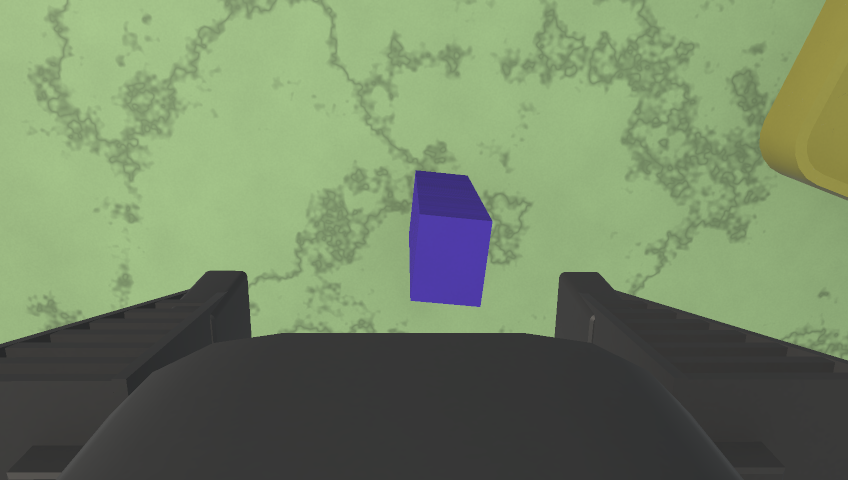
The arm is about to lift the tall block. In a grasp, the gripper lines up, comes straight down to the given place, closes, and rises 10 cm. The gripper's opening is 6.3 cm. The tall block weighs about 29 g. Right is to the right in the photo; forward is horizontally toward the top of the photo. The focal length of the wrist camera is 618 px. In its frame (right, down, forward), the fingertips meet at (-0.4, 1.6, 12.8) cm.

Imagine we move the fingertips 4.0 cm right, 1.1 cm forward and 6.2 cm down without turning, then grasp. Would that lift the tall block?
No.

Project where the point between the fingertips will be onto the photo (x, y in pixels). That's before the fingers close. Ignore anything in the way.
(539, 200)

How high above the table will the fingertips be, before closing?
4.5 cm

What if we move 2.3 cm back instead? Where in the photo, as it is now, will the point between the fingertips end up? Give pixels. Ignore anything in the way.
(405, 414)

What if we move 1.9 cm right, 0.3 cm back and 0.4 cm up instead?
(496, 339)
